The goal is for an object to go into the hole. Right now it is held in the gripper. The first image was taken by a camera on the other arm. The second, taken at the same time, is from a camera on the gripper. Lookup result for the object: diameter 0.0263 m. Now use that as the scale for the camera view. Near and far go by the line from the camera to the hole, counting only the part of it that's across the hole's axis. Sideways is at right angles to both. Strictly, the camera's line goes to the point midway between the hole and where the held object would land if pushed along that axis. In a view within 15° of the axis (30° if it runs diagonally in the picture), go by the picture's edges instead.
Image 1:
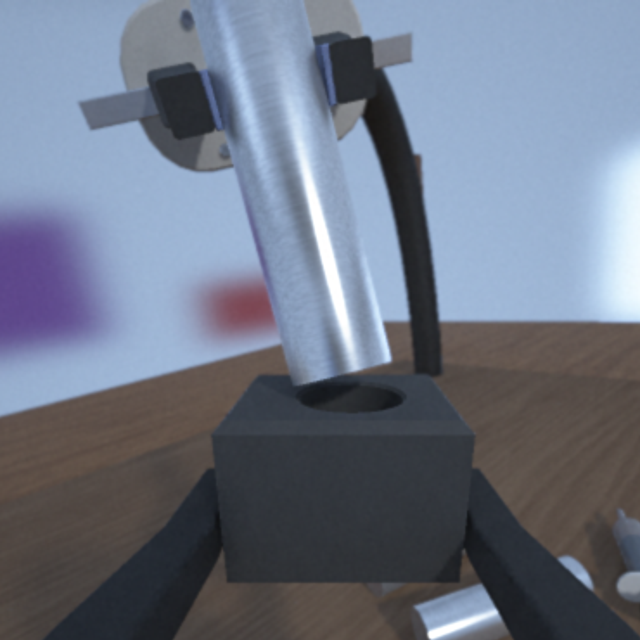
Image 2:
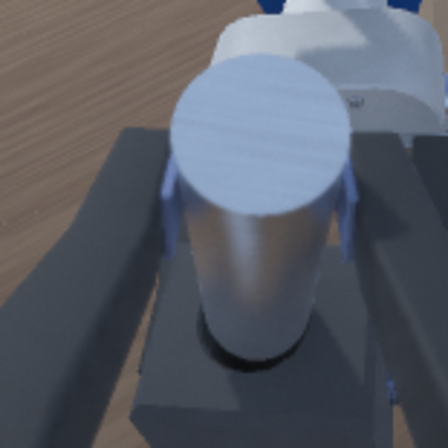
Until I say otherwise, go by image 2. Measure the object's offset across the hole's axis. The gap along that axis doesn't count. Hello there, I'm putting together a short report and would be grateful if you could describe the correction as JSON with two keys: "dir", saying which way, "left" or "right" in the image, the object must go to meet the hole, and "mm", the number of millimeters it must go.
{"dir": "left", "mm": 2.2}
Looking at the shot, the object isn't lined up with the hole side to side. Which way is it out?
Right
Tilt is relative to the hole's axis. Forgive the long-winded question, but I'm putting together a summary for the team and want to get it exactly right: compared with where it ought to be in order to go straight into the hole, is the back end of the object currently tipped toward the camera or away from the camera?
Toward
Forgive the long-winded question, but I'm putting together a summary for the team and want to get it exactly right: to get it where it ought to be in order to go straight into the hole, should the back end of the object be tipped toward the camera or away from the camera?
Away
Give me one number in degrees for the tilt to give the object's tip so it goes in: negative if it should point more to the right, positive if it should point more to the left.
-6.1°
